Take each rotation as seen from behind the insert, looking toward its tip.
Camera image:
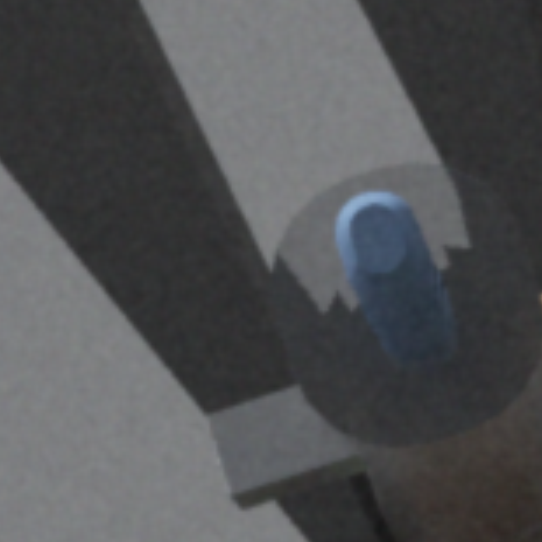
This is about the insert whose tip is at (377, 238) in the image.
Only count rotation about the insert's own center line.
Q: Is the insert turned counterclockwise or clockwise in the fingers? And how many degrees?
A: Counterclockwise, 11°
